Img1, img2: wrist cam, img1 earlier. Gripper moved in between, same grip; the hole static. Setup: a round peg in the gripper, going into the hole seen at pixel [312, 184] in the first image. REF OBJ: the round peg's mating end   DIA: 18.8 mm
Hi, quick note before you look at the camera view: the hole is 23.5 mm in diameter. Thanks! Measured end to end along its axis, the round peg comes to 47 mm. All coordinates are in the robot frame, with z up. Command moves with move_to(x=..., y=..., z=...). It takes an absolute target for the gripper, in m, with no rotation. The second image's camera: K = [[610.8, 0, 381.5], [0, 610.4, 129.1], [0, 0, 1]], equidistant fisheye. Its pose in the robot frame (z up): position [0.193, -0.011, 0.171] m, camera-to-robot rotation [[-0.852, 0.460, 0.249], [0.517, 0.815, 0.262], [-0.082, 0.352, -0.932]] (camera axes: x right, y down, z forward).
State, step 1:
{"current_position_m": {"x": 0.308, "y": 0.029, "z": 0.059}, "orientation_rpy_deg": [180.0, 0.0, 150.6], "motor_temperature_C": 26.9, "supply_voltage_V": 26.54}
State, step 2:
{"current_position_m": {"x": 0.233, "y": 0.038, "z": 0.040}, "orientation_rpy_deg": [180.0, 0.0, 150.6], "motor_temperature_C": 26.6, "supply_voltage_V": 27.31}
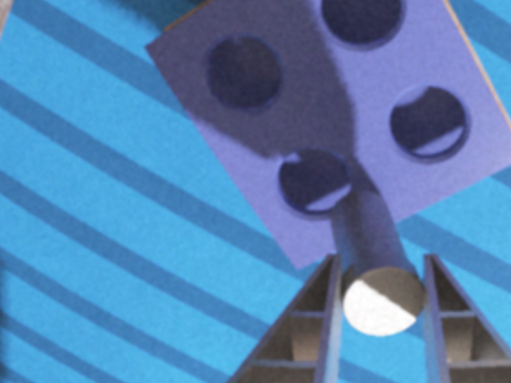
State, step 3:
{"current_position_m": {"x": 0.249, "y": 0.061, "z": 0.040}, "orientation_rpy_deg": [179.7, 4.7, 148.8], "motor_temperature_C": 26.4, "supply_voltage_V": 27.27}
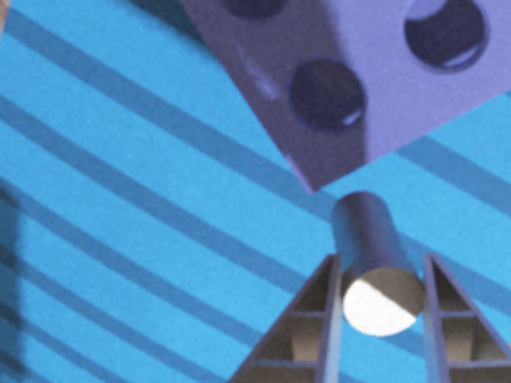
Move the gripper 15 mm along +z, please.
move_to(x=0.249, y=0.061, z=0.055)
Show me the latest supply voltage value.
27.27 V
